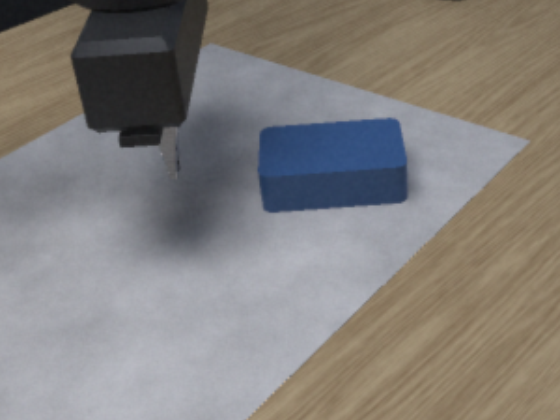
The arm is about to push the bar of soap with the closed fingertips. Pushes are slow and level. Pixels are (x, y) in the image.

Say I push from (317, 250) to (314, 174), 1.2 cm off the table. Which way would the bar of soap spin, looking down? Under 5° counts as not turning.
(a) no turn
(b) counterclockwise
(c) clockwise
c
